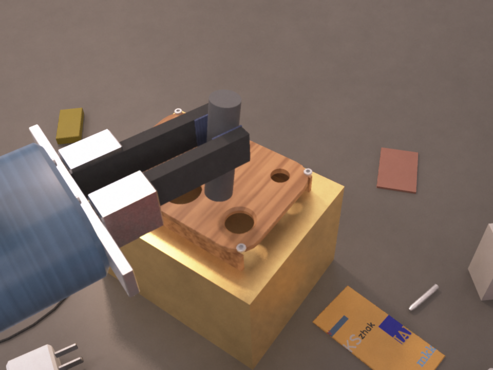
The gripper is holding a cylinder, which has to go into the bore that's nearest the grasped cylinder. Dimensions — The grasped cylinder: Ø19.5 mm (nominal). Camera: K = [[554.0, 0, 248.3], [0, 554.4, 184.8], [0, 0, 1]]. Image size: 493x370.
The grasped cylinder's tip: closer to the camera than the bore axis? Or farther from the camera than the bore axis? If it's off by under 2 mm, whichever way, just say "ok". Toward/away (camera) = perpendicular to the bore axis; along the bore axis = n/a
Farther
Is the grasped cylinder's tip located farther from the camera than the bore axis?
Yes
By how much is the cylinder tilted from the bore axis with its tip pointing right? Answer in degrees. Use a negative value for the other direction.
-7
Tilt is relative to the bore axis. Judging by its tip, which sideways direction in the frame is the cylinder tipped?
Left
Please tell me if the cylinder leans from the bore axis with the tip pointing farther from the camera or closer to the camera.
Closer
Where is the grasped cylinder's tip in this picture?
[218, 191]
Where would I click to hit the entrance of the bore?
[239, 220]
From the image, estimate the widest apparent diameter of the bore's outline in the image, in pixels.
30
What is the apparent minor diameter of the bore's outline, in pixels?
23
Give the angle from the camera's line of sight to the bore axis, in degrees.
40
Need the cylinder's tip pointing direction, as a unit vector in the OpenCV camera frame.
[-0.09, 0.74, 0.67]
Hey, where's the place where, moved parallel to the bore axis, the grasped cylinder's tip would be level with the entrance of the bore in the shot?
[220, 207]
